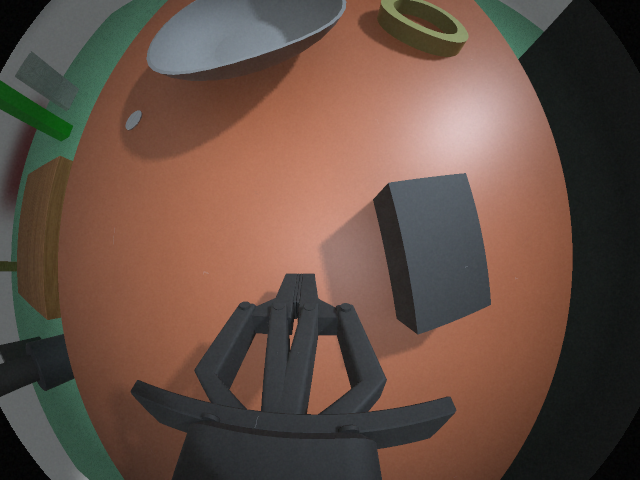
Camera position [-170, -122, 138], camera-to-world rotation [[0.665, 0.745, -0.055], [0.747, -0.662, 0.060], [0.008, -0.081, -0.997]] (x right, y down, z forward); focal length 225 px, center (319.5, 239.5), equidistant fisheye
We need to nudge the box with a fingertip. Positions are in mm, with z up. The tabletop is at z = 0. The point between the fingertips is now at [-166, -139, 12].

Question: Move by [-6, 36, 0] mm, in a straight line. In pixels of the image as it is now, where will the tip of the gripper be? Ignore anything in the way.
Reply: [341, 231]

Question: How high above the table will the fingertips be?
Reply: 12 mm

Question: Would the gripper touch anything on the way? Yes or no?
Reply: No

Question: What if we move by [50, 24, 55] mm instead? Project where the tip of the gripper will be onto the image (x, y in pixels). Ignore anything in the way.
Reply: [430, 350]

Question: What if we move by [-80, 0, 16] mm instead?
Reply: [207, 174]

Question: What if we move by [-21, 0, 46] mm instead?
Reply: [253, 251]
